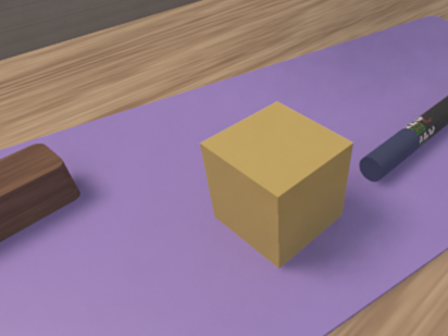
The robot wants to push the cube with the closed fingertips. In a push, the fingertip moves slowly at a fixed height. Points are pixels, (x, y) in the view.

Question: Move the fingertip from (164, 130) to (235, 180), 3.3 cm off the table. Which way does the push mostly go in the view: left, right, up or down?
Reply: right

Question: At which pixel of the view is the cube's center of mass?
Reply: (278, 182)

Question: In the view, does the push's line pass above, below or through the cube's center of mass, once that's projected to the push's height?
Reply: Below it

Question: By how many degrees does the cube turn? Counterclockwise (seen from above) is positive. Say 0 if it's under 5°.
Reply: 34
